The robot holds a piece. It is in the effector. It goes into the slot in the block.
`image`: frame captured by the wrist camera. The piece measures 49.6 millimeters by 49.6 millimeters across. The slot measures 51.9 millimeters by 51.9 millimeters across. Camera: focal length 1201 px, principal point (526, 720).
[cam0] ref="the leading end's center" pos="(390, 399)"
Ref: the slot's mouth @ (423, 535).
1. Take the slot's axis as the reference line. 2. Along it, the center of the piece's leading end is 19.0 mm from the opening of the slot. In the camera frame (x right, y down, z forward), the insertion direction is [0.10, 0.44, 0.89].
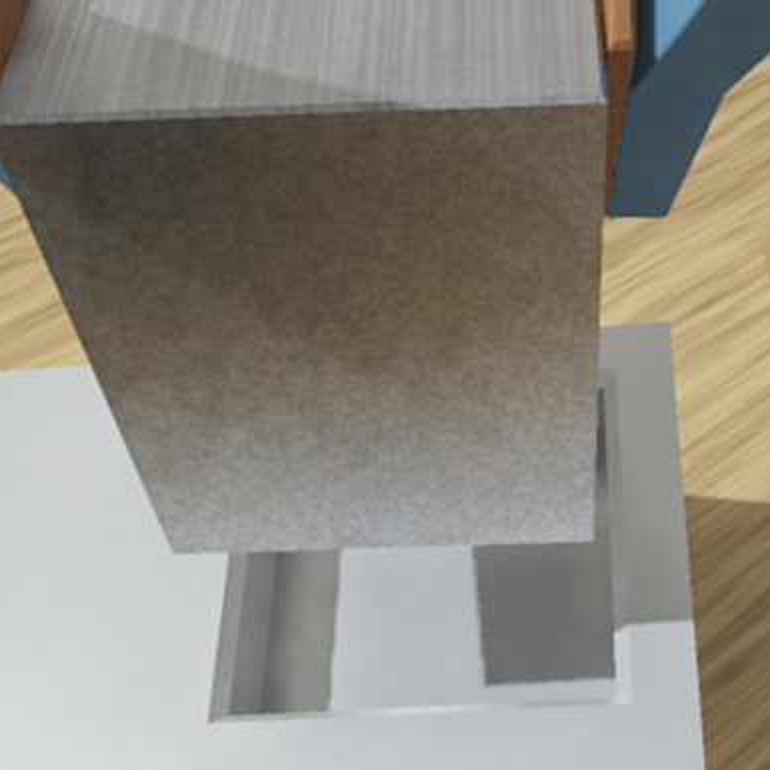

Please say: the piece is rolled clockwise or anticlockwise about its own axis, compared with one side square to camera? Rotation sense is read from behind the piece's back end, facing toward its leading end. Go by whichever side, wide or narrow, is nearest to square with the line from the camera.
Clockwise
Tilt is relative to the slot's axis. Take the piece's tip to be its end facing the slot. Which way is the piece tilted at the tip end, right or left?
Left
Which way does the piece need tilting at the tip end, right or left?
Right
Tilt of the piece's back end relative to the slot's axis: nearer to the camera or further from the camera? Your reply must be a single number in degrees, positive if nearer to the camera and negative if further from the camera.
-3
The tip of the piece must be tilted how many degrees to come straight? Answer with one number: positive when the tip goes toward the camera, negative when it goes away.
-3°
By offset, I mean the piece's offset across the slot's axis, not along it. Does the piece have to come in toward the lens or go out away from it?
in
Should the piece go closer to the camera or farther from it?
Closer
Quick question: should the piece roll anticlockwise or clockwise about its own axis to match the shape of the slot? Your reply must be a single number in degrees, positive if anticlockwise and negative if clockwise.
-1
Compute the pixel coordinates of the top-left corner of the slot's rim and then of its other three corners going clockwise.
(260, 403), (603, 378), (616, 690), (223, 709)
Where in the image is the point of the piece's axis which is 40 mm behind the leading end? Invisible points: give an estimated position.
(342, 102)
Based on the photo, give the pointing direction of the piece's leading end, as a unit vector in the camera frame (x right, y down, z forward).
[0.03, 0.52, 0.86]
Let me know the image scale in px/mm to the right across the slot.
7.2
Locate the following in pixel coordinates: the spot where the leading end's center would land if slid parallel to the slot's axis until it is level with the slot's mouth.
(417, 490)
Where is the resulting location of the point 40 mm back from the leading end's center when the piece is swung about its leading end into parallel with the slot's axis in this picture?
(310, 125)
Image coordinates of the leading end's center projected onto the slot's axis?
(397, 447)
